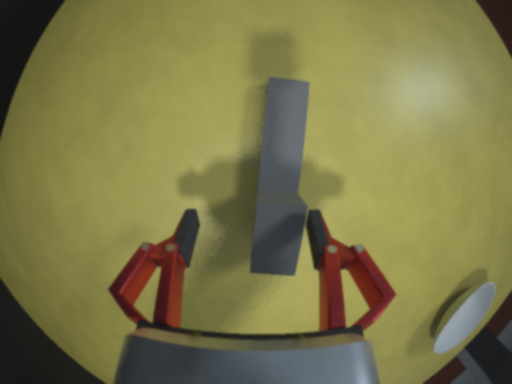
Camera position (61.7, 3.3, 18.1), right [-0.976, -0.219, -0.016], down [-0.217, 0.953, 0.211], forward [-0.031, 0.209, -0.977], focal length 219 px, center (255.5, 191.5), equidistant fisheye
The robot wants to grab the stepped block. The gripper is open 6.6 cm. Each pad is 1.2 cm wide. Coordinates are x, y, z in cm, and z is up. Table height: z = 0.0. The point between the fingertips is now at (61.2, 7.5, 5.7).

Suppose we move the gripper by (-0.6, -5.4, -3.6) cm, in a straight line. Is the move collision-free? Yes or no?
Yes

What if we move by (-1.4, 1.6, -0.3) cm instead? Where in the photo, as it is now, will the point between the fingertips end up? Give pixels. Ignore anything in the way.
(267, 243)
